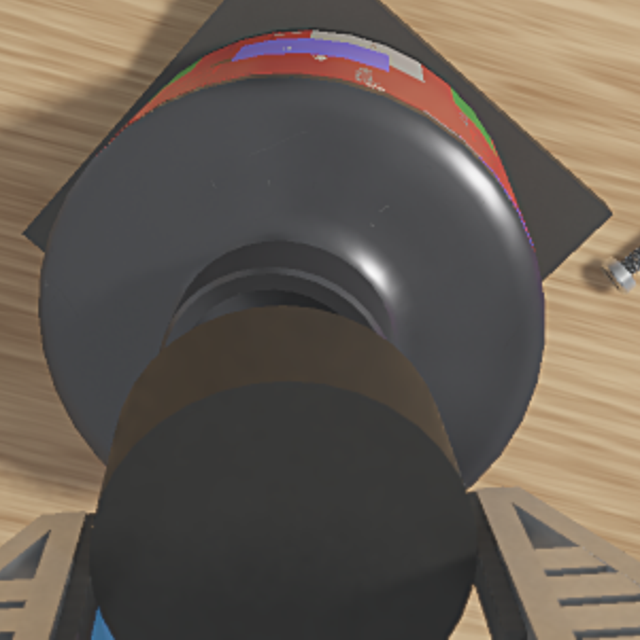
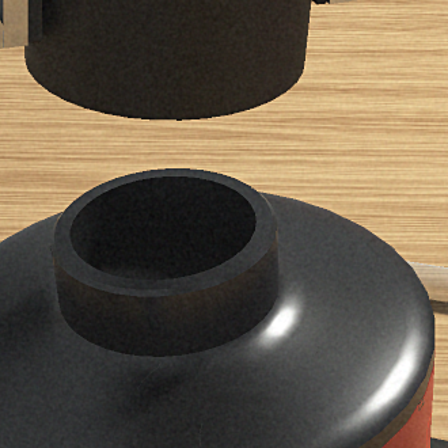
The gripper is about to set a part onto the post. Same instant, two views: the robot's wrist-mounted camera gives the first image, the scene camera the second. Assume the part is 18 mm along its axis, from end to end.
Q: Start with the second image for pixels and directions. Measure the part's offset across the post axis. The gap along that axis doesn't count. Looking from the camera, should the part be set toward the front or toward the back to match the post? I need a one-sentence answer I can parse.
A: It should be set toward the front.
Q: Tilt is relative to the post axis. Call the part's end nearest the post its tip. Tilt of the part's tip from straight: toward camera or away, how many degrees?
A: Toward, 3°
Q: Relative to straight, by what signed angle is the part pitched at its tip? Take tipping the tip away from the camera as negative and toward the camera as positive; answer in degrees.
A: +3°
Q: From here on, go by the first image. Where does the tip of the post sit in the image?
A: (274, 381)
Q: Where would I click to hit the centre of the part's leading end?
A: (279, 459)
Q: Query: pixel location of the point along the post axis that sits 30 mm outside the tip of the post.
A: (245, 516)
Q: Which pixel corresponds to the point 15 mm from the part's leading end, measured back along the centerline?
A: (283, 542)
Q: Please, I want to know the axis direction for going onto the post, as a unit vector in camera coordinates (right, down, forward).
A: [0.09, -0.24, 0.97]
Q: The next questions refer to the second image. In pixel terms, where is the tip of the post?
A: (162, 225)
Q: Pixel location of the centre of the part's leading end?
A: (163, 58)
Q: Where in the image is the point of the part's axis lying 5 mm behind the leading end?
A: (165, 21)
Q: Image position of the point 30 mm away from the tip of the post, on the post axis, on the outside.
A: (144, 23)
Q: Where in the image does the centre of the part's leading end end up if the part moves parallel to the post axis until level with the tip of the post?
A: (176, 211)
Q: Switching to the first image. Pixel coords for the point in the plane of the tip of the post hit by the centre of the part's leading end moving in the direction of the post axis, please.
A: (296, 363)
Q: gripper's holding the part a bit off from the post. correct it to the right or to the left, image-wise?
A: to the left
